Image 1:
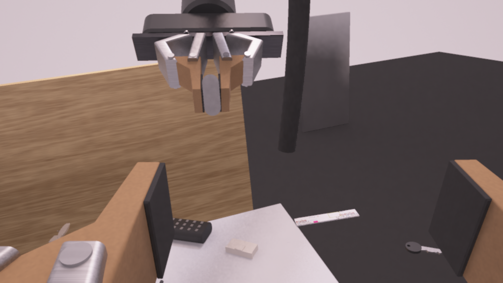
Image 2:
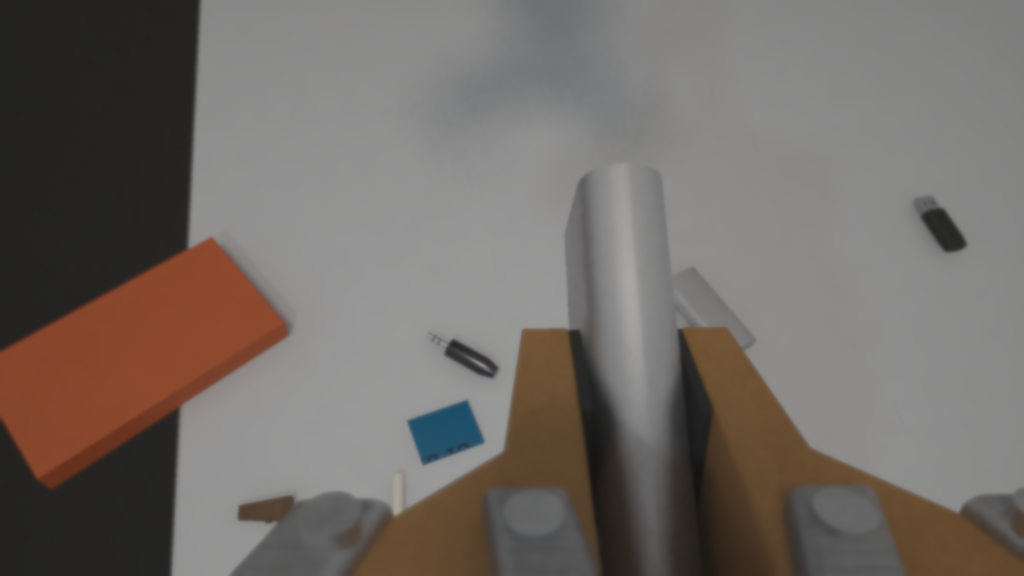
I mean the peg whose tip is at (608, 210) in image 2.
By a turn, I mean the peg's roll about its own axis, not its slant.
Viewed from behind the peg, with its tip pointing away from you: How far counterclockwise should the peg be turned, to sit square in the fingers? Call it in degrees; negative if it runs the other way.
2
